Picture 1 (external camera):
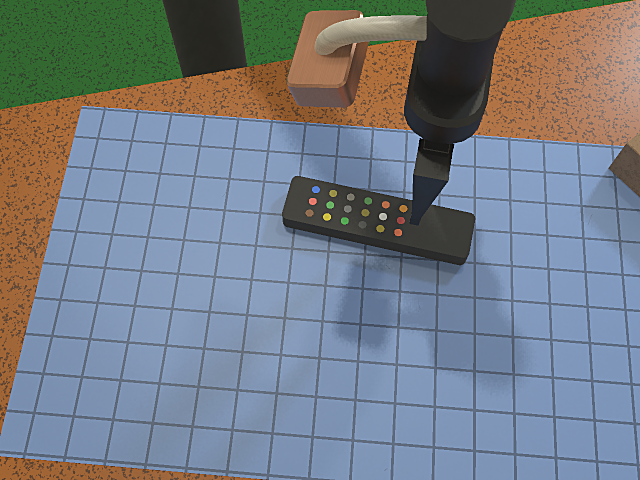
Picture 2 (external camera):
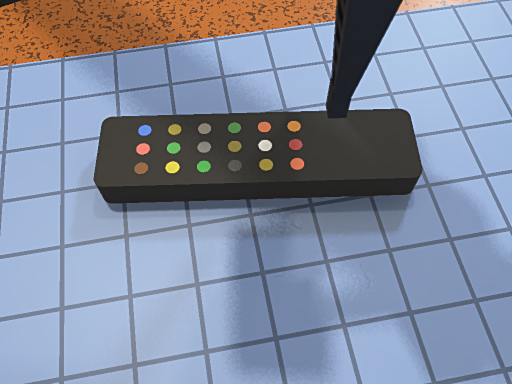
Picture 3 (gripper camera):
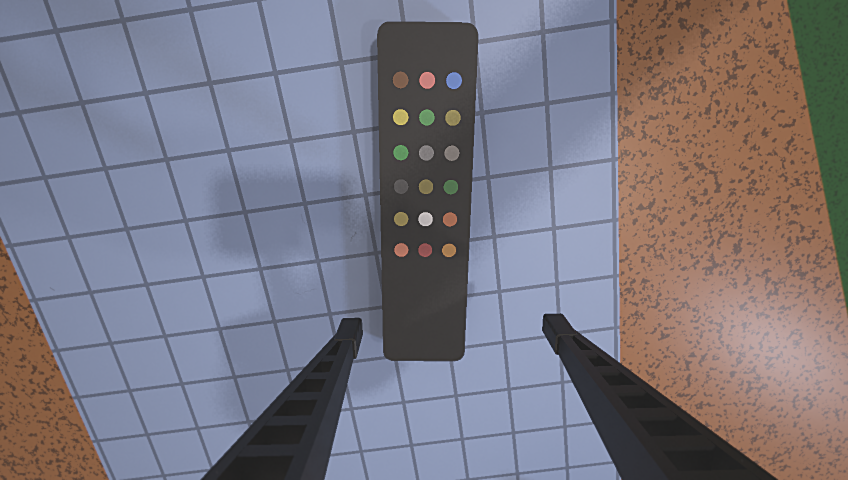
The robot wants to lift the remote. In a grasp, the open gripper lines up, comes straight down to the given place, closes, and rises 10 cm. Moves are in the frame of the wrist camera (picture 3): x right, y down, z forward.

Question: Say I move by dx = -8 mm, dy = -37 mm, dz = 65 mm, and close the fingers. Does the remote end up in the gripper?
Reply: Yes.

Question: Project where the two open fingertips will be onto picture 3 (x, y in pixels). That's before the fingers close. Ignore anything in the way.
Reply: (365, 230) and (490, 227)

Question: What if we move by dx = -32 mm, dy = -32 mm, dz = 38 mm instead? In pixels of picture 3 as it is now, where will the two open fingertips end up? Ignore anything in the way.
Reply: (304, 239) and (448, 236)

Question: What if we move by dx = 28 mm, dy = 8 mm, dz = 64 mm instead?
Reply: (435, 316) and (562, 313)

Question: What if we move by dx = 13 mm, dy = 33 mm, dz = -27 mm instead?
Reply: (391, 454) and (609, 450)

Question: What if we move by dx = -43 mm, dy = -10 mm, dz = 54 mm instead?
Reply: (291, 283) and (424, 280)

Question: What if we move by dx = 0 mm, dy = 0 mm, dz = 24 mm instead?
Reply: (371, 314) and (526, 311)

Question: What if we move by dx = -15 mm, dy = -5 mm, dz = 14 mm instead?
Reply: (330, 306) and (494, 303)

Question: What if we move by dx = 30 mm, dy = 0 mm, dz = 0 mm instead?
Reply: (442, 326) and (622, 322)

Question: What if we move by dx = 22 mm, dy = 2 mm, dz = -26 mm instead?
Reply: (422, 349) and (638, 344)
